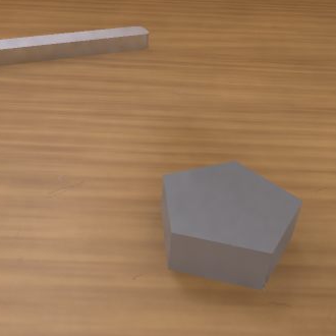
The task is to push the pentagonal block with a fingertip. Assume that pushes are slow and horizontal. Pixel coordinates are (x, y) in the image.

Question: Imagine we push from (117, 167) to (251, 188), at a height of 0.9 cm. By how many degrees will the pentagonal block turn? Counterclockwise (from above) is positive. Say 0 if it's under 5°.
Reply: -24
